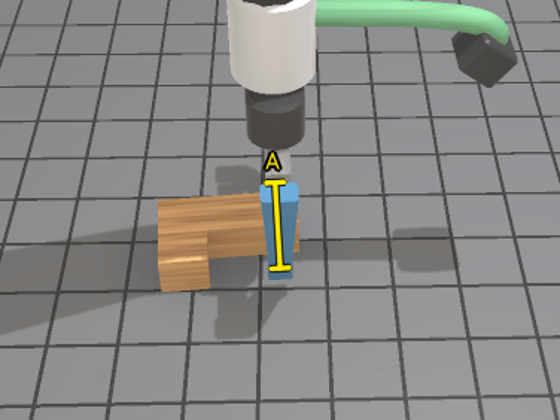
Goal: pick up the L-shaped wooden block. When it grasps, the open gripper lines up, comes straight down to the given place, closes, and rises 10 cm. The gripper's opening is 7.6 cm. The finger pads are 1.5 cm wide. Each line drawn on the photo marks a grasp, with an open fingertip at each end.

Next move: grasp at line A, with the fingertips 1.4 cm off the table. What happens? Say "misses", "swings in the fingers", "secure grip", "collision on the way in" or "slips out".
secure grip
